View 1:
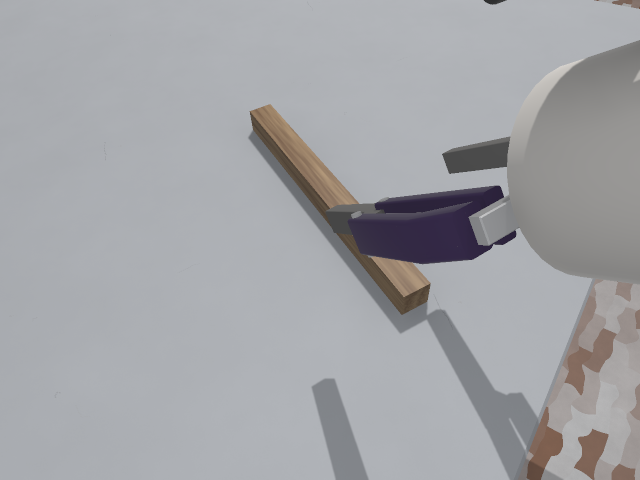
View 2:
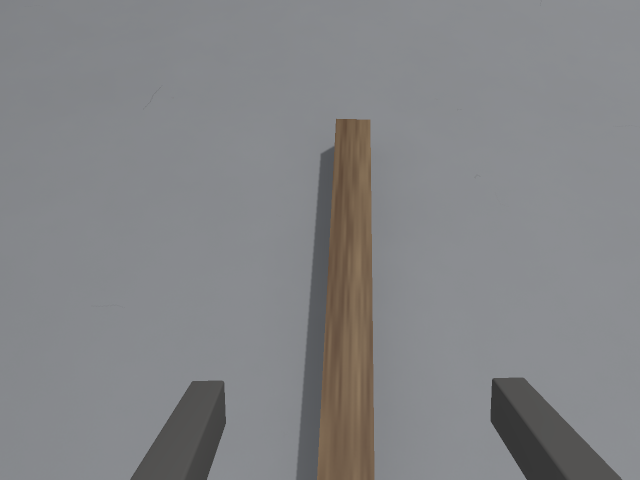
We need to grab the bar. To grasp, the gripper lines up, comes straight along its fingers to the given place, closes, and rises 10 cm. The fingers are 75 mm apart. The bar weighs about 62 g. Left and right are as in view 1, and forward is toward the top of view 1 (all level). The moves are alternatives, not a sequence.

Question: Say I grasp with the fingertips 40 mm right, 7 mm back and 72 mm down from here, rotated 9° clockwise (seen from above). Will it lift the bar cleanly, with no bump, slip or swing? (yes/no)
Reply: no

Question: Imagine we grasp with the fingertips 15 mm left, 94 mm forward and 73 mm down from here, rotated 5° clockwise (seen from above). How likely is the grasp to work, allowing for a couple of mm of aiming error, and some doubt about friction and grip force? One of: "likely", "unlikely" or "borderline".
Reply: unlikely

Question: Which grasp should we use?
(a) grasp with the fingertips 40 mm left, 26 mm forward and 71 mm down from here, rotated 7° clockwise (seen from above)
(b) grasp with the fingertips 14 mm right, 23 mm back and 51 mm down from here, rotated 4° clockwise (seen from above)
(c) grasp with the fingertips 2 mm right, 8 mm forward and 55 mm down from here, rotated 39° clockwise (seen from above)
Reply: (a)

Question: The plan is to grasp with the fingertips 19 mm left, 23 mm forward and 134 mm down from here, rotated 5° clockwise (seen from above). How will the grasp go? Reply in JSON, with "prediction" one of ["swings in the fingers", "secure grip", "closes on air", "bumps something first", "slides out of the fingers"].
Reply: {"prediction": "bumps something first"}

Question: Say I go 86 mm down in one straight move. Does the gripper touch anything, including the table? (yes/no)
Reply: yes
